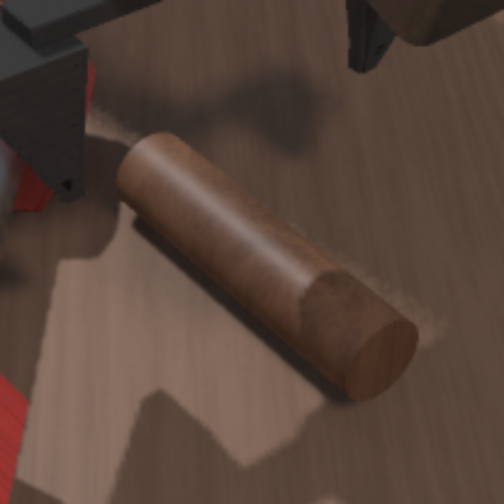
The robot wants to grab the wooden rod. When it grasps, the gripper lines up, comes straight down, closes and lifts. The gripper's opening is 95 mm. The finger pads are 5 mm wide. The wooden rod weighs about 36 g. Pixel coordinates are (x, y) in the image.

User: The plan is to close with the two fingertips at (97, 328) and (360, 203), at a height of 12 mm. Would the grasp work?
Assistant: Yes
